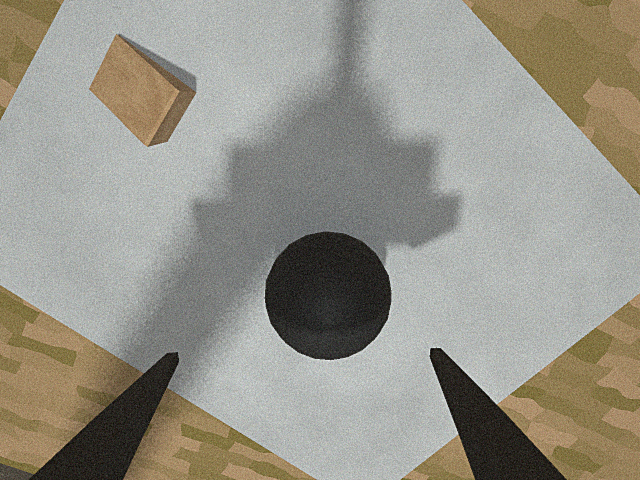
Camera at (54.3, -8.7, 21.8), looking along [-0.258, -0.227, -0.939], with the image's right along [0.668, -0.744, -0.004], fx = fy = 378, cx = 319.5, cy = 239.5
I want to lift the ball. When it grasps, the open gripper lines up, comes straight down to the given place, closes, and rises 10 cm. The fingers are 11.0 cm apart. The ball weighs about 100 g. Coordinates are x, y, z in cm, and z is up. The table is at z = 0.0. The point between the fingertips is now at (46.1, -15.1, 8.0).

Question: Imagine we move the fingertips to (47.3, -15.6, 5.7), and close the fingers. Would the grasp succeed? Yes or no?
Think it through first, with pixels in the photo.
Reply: Open fingertips: (218, 318) and (443, 314)
Their height above the table: 5.7 cm
Way in: clear.
The fingers overlap it by 1.1 cm from their tips.
They meet a corner or a slope.
That's too steep for friction to hold.
Answer: No

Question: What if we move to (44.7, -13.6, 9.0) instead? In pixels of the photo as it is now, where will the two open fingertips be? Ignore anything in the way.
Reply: (121, 372) and (386, 367)

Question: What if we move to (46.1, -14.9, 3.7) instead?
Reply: (204, 305) and (406, 301)

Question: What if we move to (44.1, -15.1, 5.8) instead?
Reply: (170, 354) and (387, 350)

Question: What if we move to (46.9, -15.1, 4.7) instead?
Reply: (210, 305) and (424, 301)

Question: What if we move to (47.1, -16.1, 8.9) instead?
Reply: (203, 369) and (470, 365)

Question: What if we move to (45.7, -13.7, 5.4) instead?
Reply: (169, 312) and (390, 308)

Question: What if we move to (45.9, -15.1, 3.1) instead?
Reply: (206, 304) and (402, 300)

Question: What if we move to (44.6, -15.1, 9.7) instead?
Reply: (143, 406) and (414, 402)
